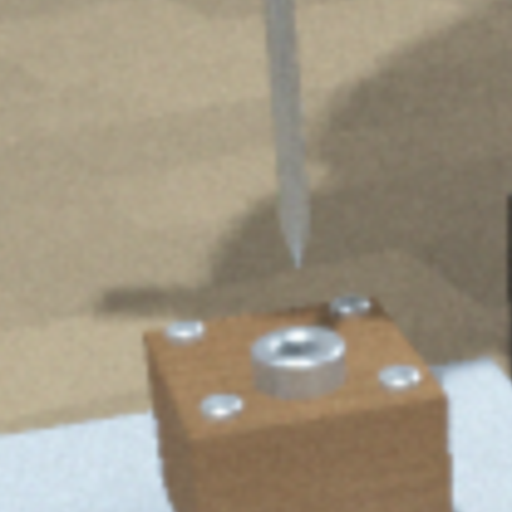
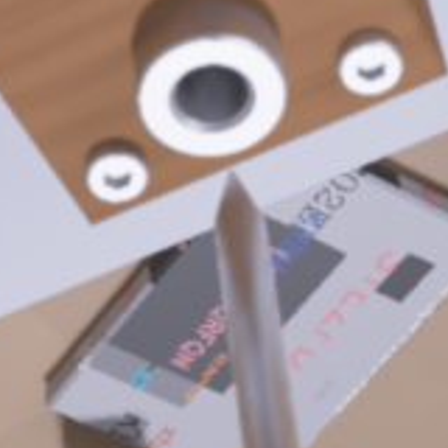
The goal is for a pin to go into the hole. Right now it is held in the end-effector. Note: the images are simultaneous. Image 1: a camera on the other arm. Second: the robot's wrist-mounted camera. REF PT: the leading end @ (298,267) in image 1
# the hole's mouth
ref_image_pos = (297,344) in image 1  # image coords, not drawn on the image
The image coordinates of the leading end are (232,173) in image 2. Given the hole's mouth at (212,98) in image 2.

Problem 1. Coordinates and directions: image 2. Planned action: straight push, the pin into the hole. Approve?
Yes. It's lined up and straight, so push it straight in.
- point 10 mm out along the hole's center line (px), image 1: (291,277)
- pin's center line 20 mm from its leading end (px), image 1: (287,124)
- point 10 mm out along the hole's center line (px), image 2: (221,173)
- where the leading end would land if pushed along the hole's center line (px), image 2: (221,90)
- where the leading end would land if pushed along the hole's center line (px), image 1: (304,342)
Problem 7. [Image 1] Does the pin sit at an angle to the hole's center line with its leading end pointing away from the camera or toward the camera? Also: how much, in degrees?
0°
